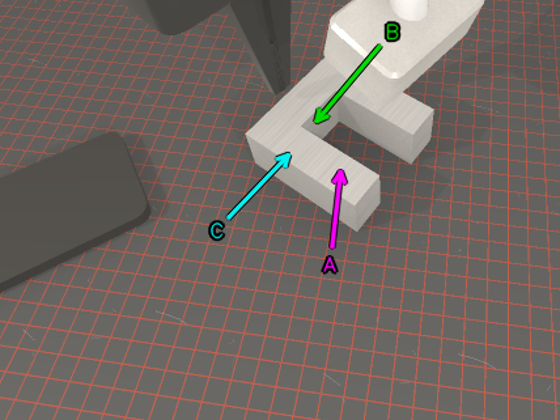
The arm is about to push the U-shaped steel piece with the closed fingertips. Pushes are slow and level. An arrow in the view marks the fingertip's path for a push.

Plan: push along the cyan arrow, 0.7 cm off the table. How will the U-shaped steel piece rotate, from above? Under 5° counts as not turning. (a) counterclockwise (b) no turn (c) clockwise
c
